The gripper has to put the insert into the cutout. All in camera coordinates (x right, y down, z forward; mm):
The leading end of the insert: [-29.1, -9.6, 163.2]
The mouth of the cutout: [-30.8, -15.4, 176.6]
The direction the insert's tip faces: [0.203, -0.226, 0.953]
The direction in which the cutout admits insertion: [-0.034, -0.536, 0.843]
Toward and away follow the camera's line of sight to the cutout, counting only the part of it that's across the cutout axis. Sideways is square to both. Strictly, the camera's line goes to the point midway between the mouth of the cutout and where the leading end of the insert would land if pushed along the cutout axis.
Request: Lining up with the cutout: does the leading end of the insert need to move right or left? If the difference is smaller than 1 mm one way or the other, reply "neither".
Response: neither
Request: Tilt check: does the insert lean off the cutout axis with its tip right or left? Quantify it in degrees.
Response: right, 19 degrees
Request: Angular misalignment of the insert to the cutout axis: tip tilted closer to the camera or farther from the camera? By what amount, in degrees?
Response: farther, 15 degrees
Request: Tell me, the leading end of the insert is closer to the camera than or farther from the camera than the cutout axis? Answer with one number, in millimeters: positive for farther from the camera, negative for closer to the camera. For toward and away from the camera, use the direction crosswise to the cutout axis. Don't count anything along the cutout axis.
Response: -2
